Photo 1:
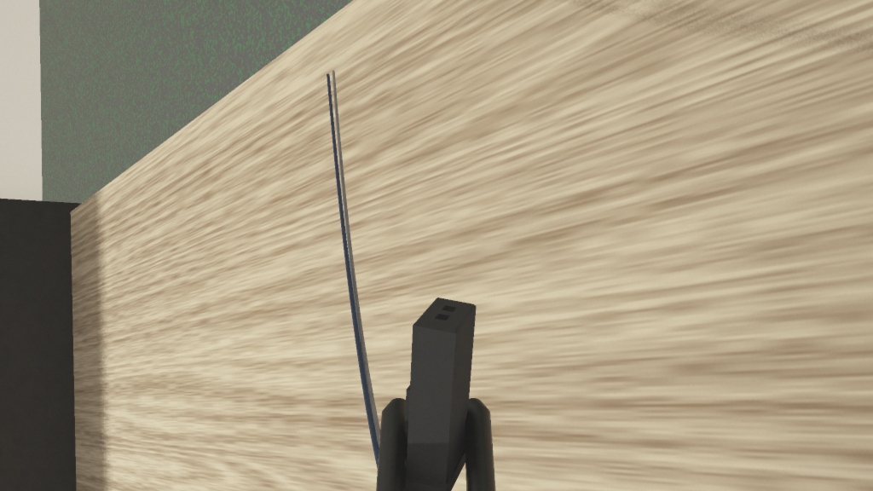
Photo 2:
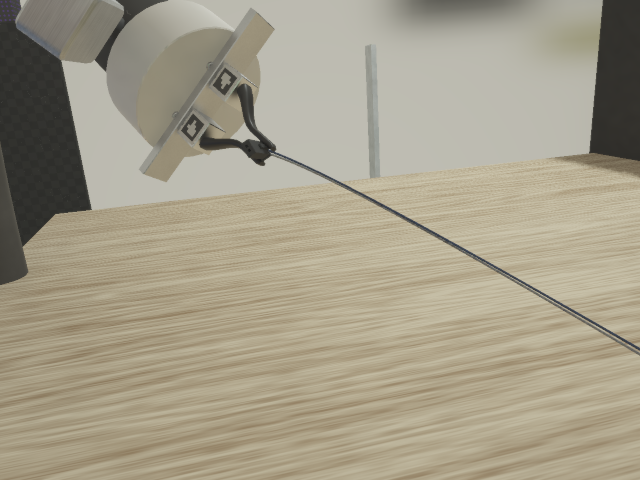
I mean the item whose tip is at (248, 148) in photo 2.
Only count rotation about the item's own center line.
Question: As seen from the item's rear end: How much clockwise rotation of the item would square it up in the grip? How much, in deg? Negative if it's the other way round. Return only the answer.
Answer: 19

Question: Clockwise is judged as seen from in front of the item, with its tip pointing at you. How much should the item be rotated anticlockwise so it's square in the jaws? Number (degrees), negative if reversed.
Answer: 19

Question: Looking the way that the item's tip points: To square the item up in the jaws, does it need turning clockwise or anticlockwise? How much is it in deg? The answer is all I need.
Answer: Clockwise, 19°

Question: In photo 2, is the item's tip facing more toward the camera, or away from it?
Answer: Toward
